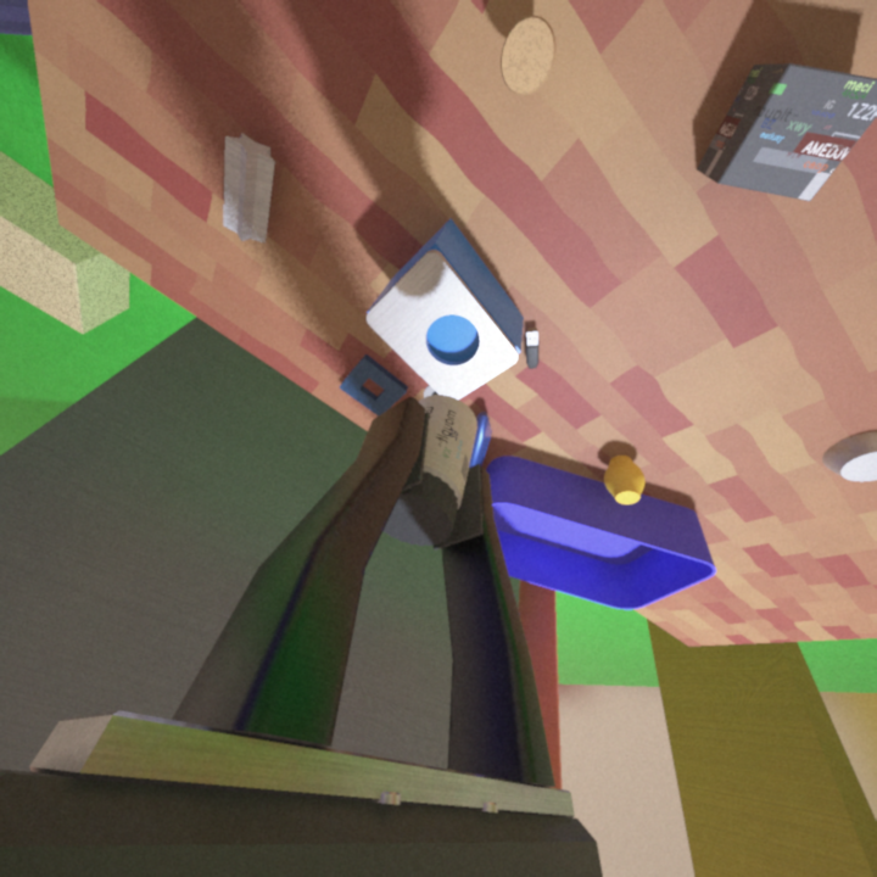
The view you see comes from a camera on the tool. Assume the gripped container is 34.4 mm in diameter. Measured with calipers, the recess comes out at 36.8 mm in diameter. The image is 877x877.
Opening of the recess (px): (452, 341)
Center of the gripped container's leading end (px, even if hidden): (444, 421)
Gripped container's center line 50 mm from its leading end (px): (419, 495)
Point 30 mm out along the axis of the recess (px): (447, 364)
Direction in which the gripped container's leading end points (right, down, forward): [0.23, -0.66, 0.71]
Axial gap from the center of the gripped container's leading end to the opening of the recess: 7.91 cm
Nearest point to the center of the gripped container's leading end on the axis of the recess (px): (436, 414)
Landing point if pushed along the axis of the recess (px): (458, 347)
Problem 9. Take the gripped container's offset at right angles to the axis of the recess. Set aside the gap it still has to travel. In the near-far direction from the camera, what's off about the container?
It's too far from the camera.
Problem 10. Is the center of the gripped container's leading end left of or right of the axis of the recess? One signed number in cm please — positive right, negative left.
0.45
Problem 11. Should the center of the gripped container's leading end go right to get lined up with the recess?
No
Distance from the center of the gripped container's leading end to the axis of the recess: 0.55 cm
